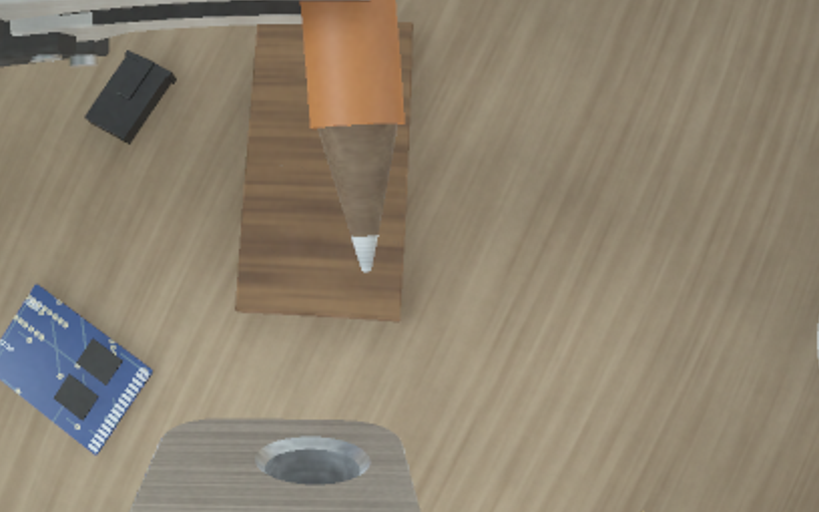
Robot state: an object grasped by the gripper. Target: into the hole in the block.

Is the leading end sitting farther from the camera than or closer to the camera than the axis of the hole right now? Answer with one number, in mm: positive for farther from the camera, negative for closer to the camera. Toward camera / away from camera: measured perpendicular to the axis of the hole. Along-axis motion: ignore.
-0.1
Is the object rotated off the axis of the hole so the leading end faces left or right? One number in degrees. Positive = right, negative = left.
4.7
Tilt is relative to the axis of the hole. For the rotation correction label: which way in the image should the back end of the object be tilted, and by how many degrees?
Right, 4.7°
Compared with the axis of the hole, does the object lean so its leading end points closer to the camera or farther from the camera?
closer
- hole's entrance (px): (312, 459)
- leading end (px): (366, 270)
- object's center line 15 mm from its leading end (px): (359, 145)
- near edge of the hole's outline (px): (310, 480)
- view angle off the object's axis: 81.3°
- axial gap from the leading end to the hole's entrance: 24.8 mm
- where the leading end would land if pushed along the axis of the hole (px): (358, 461)
